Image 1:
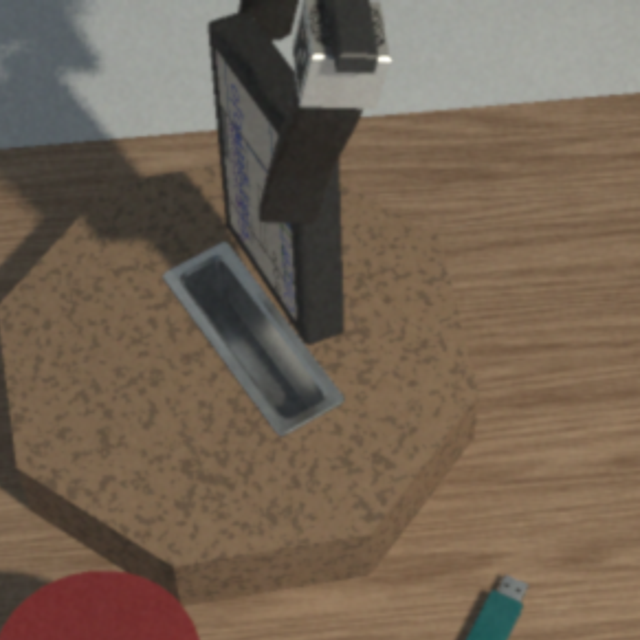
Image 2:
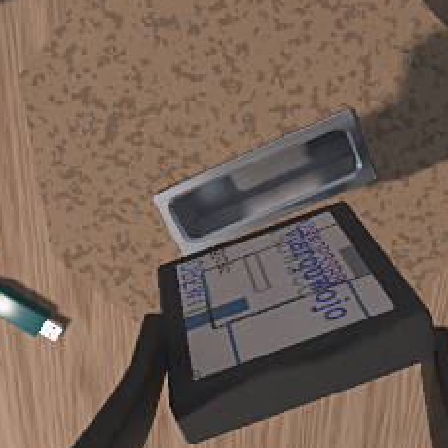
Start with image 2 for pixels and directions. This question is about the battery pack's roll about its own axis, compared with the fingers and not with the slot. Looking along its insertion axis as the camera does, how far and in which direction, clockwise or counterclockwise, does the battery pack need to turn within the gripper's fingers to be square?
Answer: It needs to turn 19° clockwise in the fingers.
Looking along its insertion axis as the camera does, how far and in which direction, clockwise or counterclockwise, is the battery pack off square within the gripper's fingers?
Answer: It's 19° counterclockwise off square in the fingers.
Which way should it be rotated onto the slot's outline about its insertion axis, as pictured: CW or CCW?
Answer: CCW
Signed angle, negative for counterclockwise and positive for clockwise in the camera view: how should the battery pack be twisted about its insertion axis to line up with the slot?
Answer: -7°
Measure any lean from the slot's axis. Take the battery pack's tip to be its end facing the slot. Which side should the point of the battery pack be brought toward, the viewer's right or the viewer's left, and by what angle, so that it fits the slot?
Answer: The viewer's right, 12°
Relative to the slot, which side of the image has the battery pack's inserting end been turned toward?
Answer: Left
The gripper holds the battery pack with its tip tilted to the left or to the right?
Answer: The tip is tilted to the left.
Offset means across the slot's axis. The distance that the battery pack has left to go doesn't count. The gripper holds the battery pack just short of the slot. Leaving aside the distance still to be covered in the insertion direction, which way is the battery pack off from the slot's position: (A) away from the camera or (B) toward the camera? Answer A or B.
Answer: A
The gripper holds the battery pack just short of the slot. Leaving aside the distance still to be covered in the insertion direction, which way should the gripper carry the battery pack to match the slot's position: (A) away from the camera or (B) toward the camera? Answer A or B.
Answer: B
